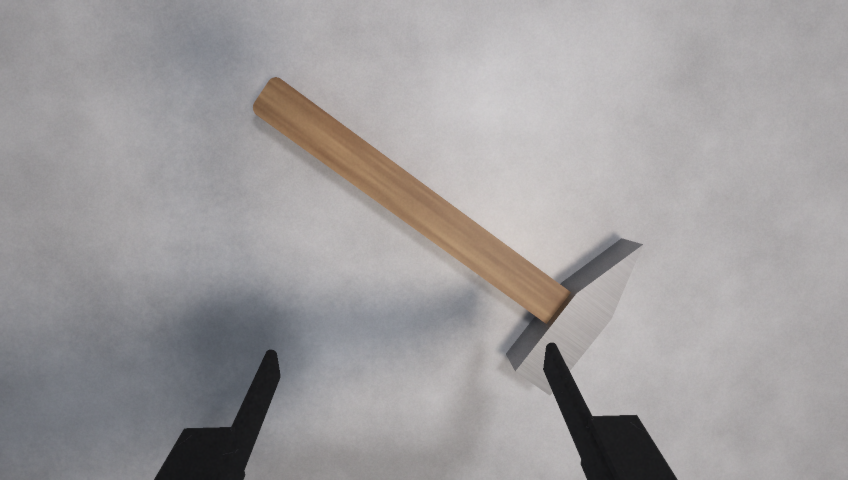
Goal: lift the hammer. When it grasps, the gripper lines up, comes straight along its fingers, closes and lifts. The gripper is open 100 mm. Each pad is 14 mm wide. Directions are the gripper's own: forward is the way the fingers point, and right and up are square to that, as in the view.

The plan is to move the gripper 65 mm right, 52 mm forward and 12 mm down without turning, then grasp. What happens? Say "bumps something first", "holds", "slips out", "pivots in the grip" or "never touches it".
holds

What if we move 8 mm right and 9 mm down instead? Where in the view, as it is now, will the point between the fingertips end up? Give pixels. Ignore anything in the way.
(433, 379)

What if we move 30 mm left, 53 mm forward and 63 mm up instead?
(338, 164)

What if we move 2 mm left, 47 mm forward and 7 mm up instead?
(406, 283)

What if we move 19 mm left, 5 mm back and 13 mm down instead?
(362, 398)

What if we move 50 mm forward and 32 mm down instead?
(412, 349)

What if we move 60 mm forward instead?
(411, 284)

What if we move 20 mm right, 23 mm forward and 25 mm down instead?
(458, 372)
